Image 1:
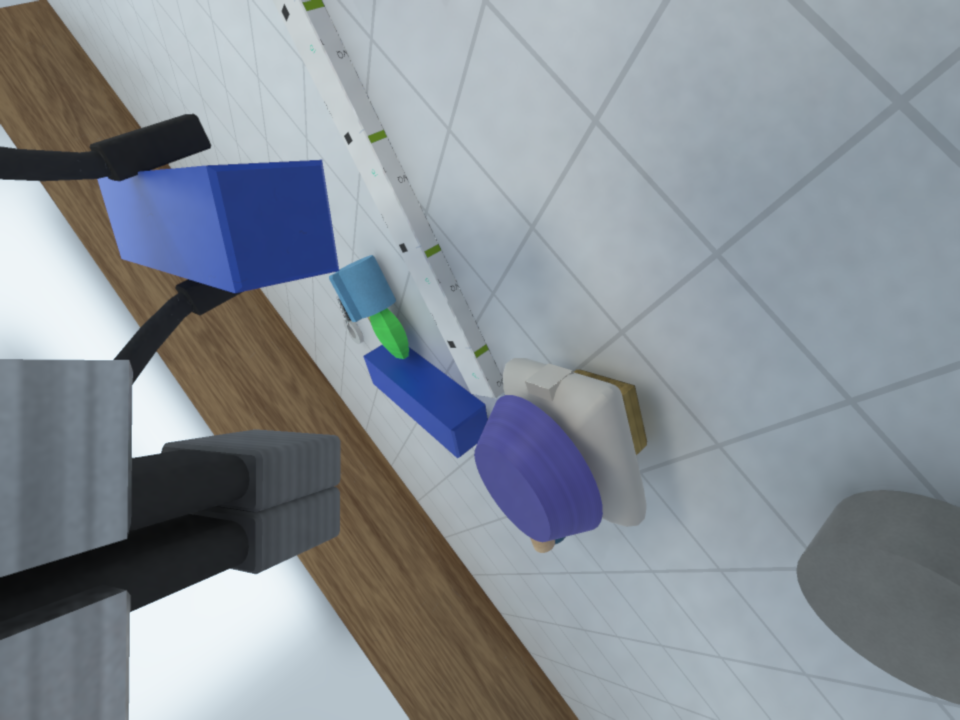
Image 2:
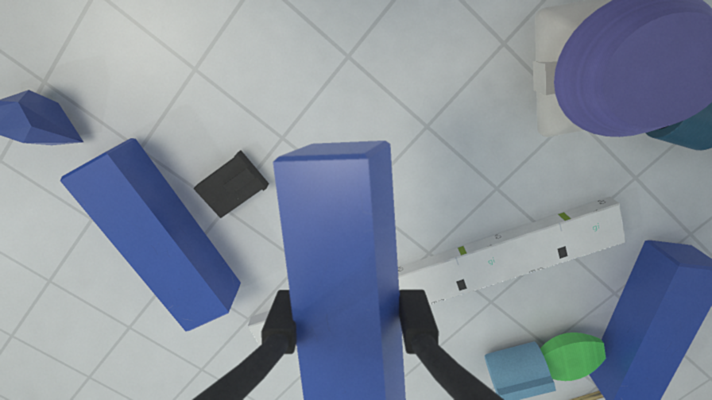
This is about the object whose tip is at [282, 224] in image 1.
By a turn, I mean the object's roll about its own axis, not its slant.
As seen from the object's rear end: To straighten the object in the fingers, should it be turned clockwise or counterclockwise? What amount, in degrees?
16° clockwise
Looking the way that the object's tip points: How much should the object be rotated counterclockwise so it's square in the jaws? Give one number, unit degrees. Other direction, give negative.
-16
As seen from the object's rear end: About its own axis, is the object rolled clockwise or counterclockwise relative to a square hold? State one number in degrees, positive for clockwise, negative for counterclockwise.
-16
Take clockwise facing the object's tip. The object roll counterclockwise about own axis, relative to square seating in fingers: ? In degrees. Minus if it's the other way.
-16
